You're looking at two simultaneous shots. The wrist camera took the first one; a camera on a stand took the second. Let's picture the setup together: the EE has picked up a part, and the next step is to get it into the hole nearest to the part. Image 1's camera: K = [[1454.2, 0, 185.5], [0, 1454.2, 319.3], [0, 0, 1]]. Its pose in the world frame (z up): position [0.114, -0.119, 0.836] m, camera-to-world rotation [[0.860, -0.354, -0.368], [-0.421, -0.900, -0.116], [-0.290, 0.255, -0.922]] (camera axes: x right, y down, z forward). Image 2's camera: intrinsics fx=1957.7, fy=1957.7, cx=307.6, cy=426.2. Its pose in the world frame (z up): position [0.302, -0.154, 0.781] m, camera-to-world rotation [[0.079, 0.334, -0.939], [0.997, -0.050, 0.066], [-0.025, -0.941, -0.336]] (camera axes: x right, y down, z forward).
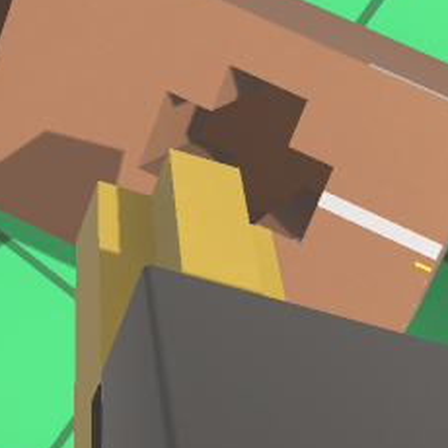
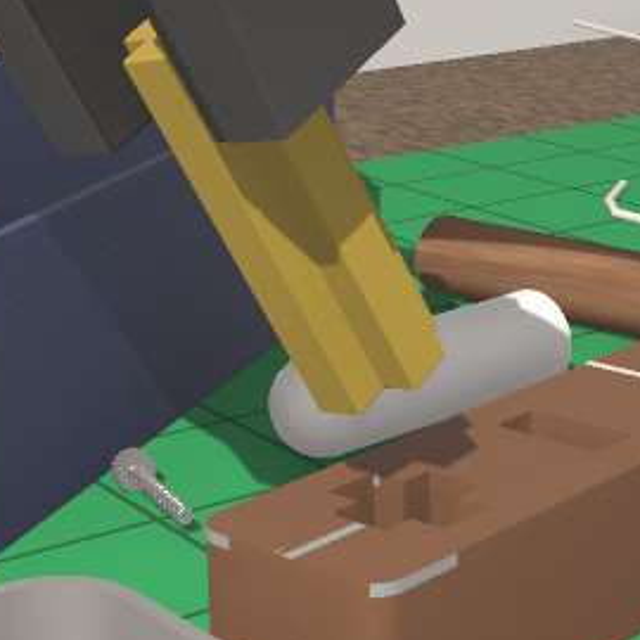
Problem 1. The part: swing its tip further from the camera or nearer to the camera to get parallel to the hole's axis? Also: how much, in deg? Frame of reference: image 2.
13° nearer

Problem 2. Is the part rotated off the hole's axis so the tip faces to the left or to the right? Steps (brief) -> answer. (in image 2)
Tip at (381, 371)
30 mm back along its center line: (277, 179)
If it were straight, that would be at (378, 140)
The difference has a component of 100.1 px to the left
At about 8.18 px/mm, that's 100.1 / 8.18 = 12.2 mm
Its tail end leans asin(12.2 / 30) = 24° that way, so its tip points to the right
=> right

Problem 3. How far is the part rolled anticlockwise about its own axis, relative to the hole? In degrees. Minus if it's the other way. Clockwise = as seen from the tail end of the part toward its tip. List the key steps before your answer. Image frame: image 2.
Across its tip, its midline runs from (343, 413) to (417, 331)
Matched to the hole, that would run from (343, 413) to (417, 331)
So it's rolled about 0°
=> 0

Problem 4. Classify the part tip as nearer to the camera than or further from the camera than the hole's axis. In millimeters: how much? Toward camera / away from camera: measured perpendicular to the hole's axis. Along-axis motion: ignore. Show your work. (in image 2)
Image 2: tip at (381, 371), hole at (407, 499)
Image 1: tip at (173, 233), hole at (233, 167)
Let g be the gap along the axis, d the offset away from image 2's camera, and s the offset to the right in image 2
s ≈ -3.2 mm
In image 2 it looks 16.4 mm out along the axis: 0.93 g + 0.37 d = 16.4
In image 1 it looks 8.3 mm out along the axis: 0.3 g + 0.93 d - 0.22 s = 8.3
Solving: g = 16.5 mm, d = 2.8 mm
=> 2.8 mm further
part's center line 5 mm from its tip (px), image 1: (176, 259)
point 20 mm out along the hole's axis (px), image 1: (178, 200)
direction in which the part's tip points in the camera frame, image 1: [-0.06, -0.56, 0.83]
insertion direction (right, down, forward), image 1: [0.29, -0.25, 0.92]
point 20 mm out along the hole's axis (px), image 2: (406, 352)
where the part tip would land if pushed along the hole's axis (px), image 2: (382, 491)
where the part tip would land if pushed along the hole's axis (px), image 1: (218, 202)
